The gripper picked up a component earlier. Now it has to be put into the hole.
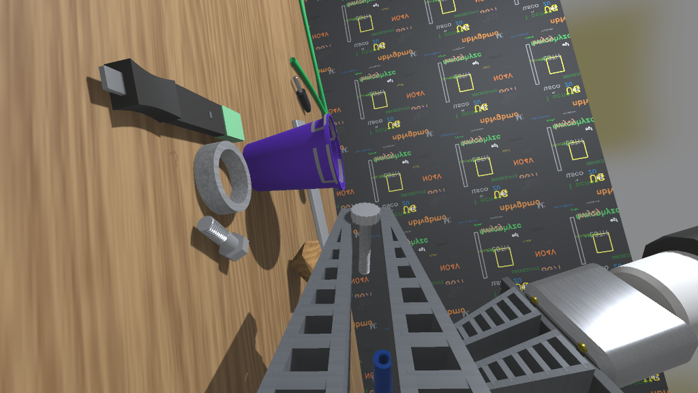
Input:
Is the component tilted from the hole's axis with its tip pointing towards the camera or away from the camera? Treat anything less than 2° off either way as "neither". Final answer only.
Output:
neither
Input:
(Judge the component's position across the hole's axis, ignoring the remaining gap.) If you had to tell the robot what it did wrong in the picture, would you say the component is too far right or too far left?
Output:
I'd say it's too far left.
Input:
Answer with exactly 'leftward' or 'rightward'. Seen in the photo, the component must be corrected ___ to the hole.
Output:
rightward
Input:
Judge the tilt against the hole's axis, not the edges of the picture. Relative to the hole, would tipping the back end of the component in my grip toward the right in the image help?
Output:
No
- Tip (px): (364, 271)
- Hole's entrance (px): (383, 358)
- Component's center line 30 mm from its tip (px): (365, 212)
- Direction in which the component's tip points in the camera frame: [0.00, 0.91, 0.42]
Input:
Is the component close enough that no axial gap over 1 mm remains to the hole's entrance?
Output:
No
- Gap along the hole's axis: 57.7 mm
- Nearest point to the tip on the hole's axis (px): (383, 272)
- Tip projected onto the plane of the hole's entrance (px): (367, 356)
